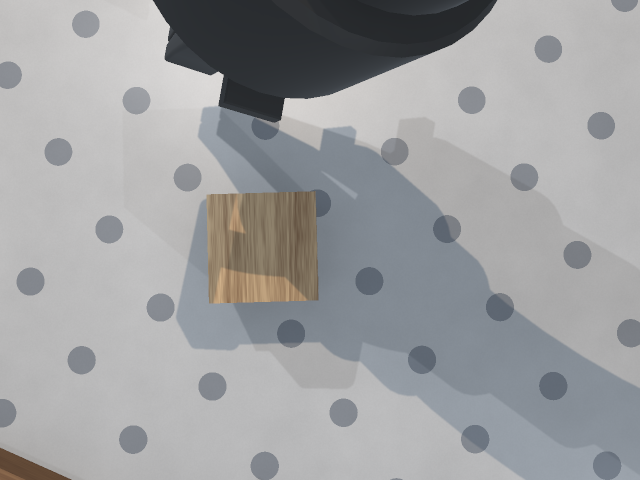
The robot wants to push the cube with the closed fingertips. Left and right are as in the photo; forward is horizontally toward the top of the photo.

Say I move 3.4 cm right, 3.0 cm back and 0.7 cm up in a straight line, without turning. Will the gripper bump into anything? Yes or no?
No
